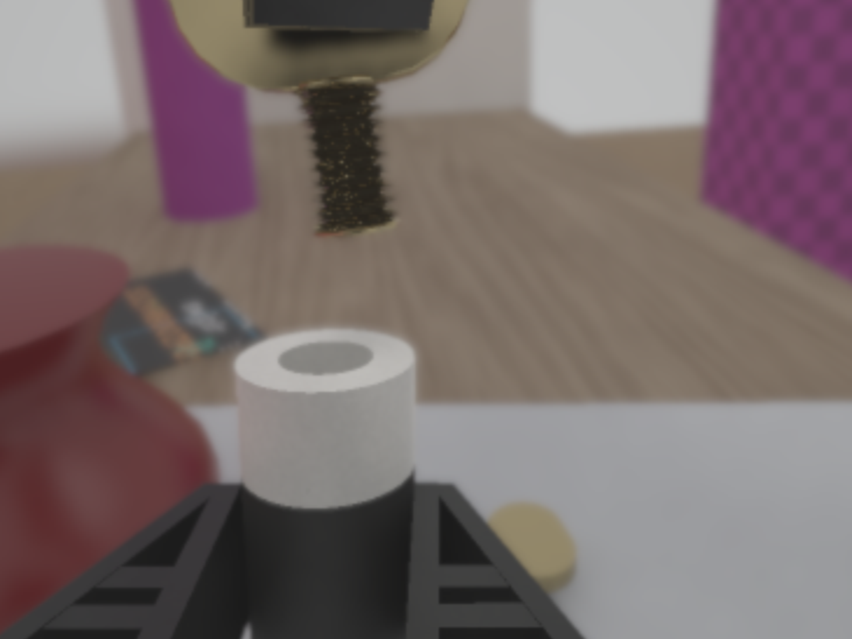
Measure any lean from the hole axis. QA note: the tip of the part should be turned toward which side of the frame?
Left

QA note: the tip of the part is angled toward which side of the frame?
Right

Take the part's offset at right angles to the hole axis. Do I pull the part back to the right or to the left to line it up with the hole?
left

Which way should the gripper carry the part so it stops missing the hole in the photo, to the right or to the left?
It should carry it to the left.

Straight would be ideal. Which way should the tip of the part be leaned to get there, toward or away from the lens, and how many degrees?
Away from the lens, 6°

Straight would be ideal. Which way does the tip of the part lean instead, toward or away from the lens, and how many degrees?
Toward the lens, 6°
